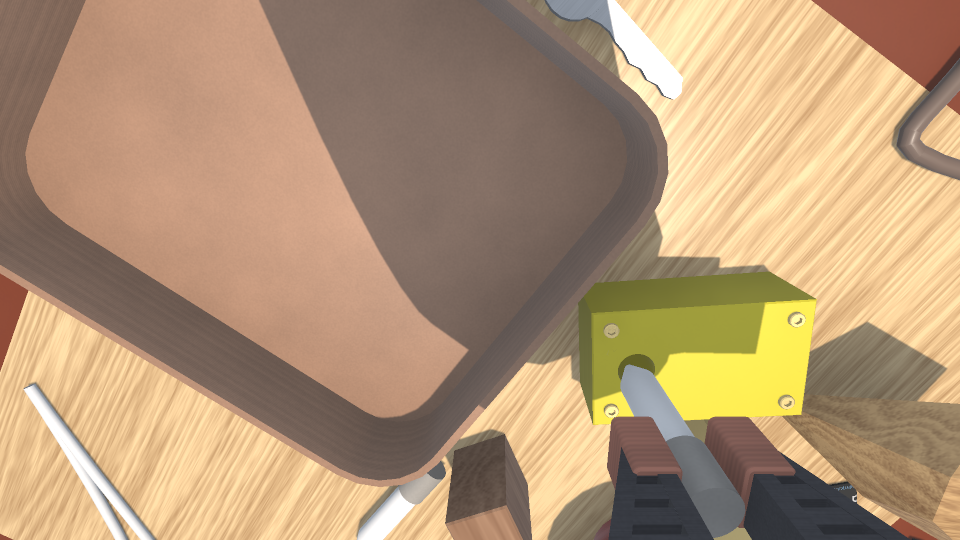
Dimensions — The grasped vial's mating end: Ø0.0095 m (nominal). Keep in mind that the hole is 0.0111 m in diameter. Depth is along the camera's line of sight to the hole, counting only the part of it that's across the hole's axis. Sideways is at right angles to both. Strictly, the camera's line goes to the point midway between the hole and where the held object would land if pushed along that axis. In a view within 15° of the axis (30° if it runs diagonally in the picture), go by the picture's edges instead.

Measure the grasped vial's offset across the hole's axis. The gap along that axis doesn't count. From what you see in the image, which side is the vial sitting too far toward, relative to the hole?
The left
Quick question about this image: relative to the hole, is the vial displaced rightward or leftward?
It's displaced leftward.
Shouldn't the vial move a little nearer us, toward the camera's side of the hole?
No
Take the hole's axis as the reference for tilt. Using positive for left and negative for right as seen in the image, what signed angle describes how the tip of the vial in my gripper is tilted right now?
1.7°
